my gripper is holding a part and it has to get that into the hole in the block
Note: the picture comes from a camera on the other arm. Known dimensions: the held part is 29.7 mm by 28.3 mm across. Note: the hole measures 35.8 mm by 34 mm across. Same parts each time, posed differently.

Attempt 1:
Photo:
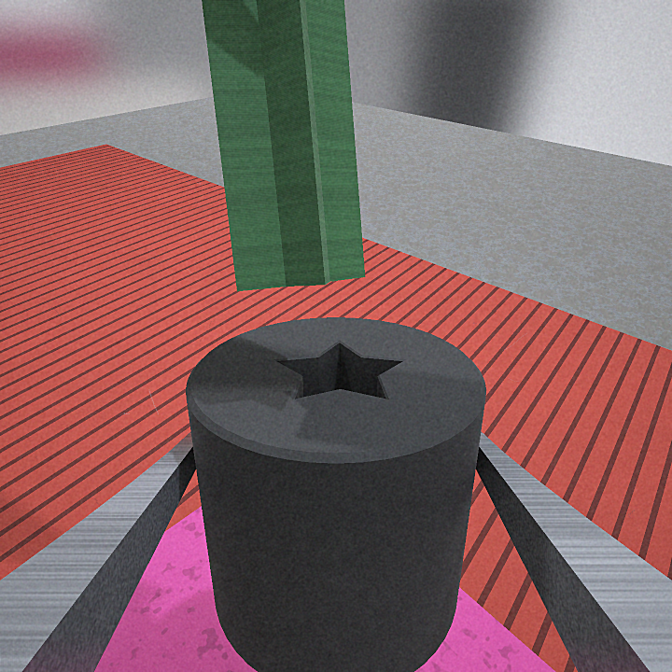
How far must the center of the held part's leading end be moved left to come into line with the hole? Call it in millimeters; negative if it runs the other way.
-10.3
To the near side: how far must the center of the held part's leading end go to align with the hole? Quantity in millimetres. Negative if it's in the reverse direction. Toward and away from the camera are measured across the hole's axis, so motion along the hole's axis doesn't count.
-11.4
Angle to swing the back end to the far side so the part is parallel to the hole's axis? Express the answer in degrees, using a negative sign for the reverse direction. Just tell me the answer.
-13
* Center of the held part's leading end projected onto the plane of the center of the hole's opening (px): [300, 390]
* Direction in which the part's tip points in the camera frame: [0.09, 0.98, 0.17]

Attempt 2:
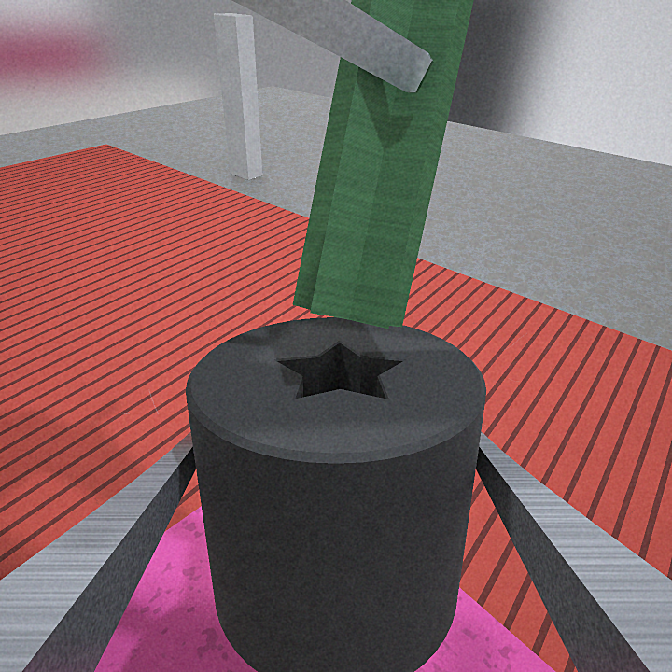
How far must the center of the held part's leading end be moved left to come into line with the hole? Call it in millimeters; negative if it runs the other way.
2.0
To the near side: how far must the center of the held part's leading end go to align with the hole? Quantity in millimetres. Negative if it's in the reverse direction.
-0.9
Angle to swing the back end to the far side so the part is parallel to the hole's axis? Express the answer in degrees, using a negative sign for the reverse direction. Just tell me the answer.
-17
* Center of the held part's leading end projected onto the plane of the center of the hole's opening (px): [347, 370]
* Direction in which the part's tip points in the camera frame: [-0.20, 0.97, 0.10]
